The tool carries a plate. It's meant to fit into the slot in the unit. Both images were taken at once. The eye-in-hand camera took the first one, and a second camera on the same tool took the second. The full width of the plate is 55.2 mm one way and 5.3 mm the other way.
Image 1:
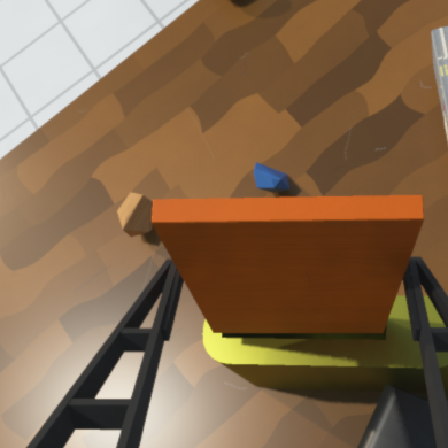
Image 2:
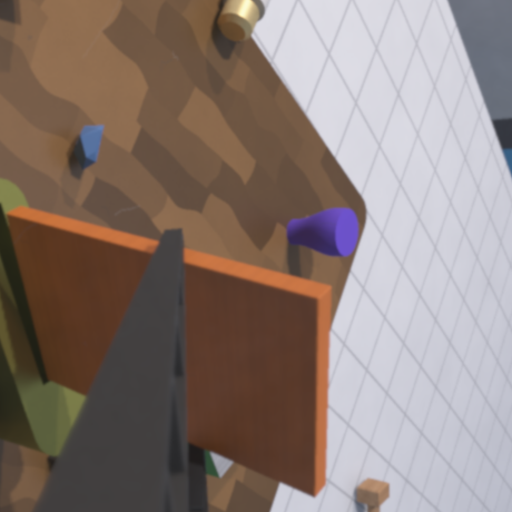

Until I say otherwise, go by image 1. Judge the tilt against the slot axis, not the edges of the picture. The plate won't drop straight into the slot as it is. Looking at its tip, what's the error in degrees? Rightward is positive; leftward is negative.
-11°
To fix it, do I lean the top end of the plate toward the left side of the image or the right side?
Left side
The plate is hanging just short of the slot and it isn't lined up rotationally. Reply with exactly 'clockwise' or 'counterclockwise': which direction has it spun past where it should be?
counterclockwise
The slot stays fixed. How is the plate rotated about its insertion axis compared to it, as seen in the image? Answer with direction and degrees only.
counterclockwise 3 degrees
